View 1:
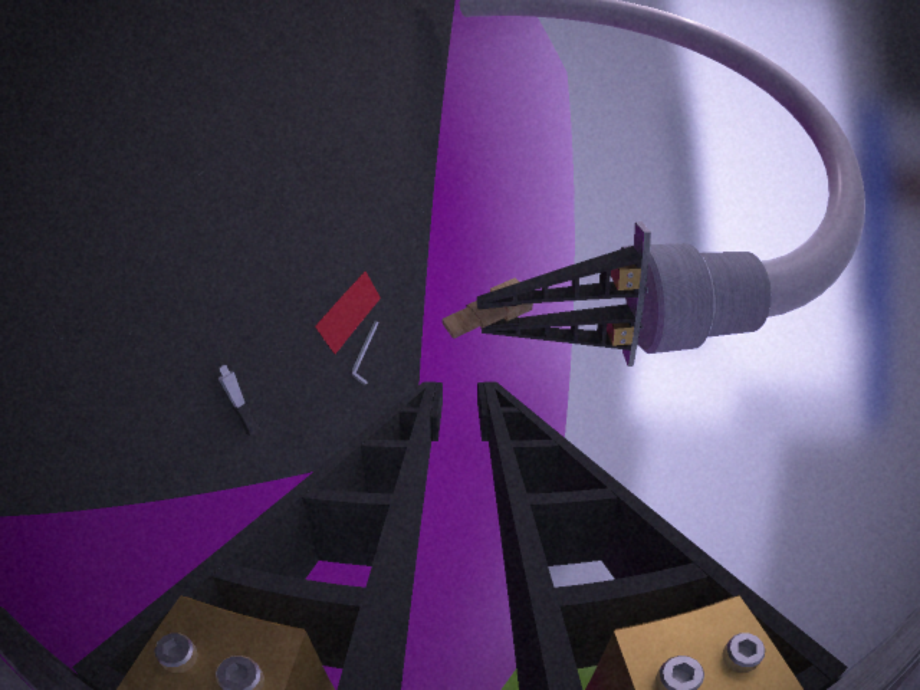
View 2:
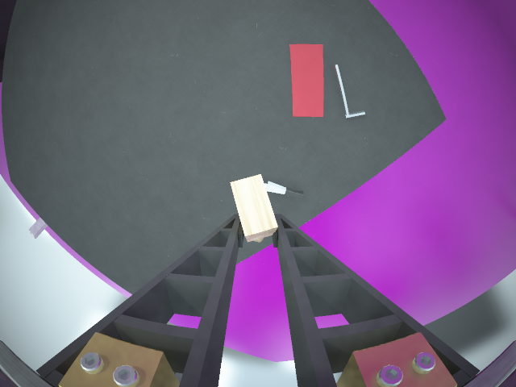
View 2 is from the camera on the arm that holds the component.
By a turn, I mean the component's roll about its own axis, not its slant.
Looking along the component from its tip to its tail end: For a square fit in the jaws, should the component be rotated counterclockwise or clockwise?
counterclockwise
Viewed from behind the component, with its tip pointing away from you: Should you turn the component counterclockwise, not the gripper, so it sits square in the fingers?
no
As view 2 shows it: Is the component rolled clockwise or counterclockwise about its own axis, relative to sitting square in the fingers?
counterclockwise
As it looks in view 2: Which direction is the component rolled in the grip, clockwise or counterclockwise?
counterclockwise
